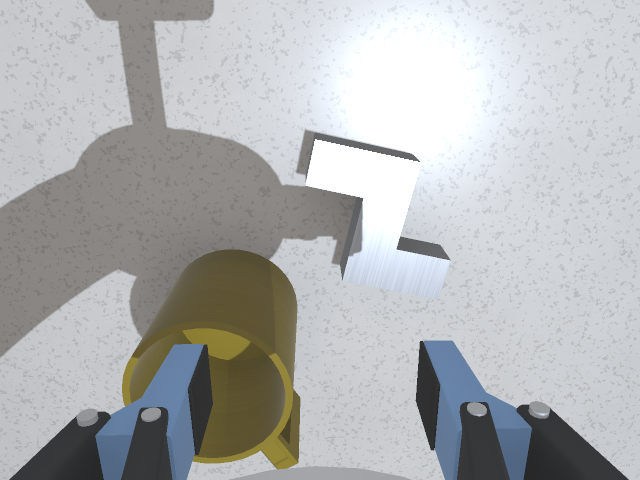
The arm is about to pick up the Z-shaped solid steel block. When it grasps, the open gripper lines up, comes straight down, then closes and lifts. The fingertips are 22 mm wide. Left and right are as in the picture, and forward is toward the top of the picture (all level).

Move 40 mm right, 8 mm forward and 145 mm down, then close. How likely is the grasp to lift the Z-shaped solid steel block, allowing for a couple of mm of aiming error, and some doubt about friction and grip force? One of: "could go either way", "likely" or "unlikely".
likely
